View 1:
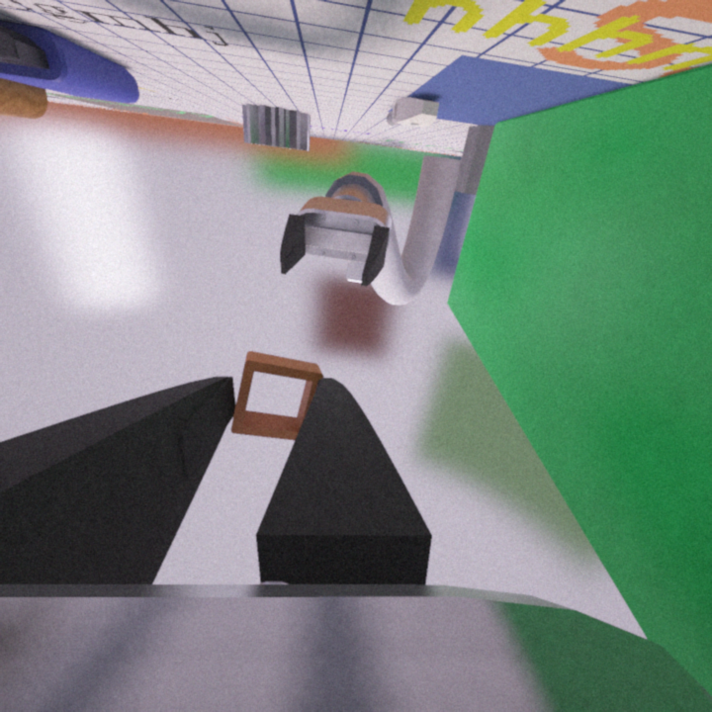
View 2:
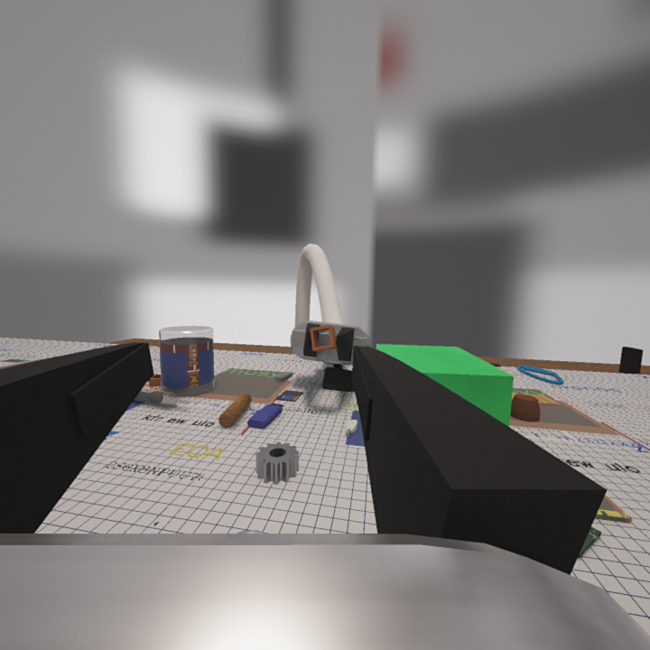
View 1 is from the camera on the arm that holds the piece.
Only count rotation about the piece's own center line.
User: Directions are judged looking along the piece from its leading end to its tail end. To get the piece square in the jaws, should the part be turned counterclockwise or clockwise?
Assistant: Clockwise
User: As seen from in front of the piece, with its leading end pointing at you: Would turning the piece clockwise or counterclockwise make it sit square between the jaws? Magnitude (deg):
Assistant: 15 deg clockwise
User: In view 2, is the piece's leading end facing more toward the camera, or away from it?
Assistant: Toward
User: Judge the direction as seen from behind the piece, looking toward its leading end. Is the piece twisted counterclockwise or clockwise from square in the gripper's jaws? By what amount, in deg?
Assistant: 15 deg clockwise
